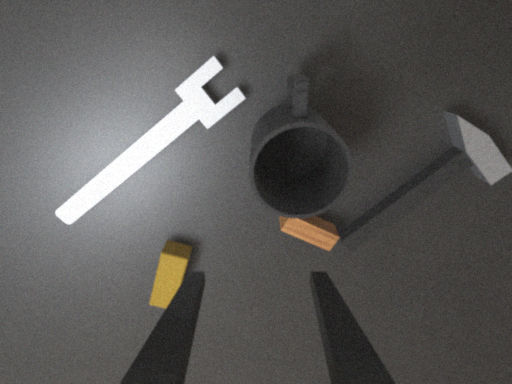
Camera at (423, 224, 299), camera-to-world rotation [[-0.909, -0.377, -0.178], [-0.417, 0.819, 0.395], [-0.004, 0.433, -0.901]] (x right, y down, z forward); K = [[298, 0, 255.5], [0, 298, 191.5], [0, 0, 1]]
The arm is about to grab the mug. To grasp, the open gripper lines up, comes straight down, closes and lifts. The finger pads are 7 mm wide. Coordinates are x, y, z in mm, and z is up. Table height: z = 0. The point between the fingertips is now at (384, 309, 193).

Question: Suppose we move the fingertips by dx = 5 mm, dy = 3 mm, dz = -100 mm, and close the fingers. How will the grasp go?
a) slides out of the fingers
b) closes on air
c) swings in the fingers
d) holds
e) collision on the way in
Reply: b

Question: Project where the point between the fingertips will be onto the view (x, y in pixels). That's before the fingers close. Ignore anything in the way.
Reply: (249, 186)

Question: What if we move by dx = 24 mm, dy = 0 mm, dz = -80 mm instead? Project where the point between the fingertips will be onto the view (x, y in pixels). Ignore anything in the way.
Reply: (226, 184)

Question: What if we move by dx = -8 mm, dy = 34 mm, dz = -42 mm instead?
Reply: (246, 273)

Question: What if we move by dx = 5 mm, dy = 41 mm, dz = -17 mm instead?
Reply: (219, 303)

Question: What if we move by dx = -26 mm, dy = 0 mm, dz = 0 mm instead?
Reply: (307, 294)

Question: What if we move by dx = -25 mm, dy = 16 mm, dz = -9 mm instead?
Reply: (288, 300)

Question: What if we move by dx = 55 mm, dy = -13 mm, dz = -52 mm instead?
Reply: (178, 164)

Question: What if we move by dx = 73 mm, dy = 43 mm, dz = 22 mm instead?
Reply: (49, 329)

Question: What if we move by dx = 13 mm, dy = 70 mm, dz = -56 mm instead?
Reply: (199, 285)
